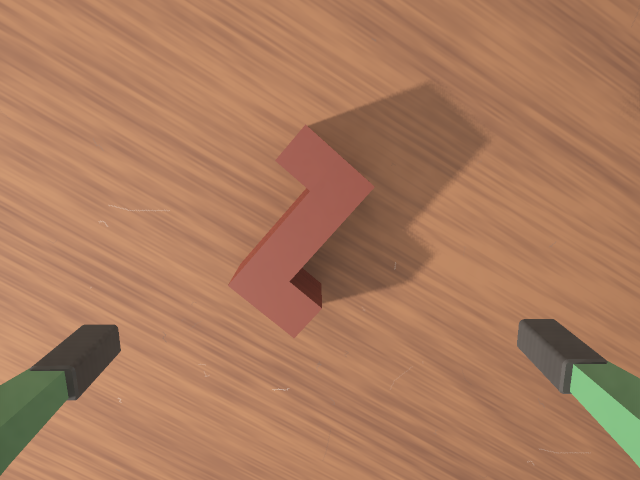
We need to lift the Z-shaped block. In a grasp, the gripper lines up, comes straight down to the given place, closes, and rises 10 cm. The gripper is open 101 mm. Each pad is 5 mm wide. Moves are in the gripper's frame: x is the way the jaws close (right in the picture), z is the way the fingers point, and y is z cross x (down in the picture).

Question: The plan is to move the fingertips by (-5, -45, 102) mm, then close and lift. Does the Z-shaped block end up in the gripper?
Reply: No.

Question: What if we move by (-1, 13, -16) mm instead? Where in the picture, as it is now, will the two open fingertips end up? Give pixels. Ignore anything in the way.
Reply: (92, 421) and (535, 415)

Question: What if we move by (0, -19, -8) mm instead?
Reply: (96, 275) and (539, 270)

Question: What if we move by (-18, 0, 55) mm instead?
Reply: (134, 273) and (405, 270)

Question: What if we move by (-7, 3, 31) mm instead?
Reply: (138, 303) and (452, 299)

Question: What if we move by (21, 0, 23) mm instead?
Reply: (220, 304) and (552, 300)

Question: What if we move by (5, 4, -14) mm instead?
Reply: (118, 382) and (567, 376)
